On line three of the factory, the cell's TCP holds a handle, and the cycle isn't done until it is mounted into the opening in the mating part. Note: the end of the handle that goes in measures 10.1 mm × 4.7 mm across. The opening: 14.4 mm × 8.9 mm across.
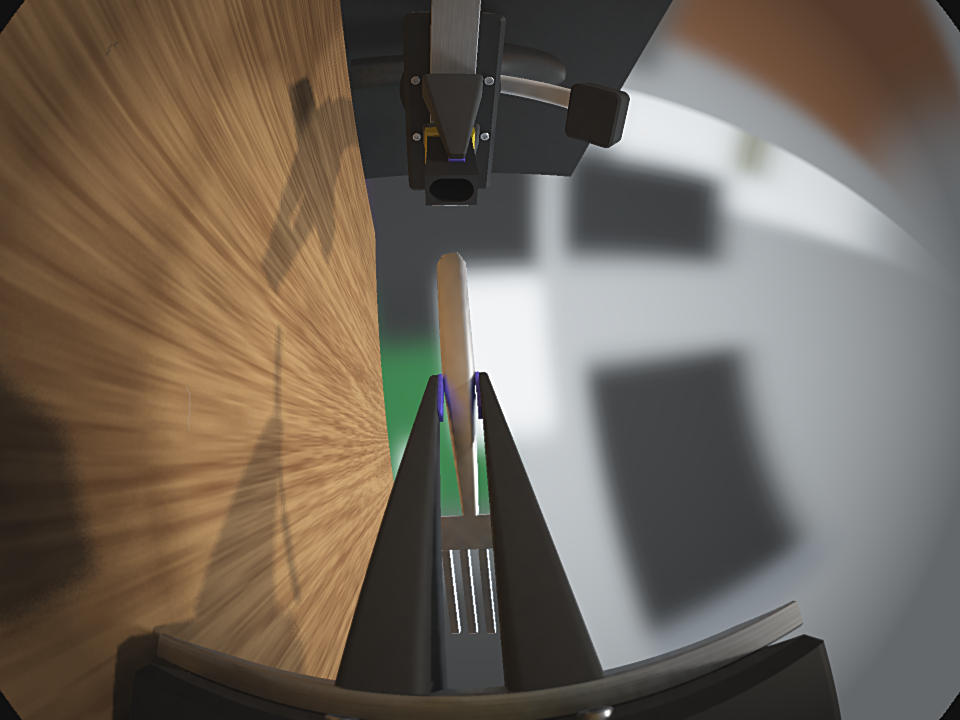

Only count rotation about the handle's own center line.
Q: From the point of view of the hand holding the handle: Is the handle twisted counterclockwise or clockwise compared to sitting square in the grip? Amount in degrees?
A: 10° counterclockwise
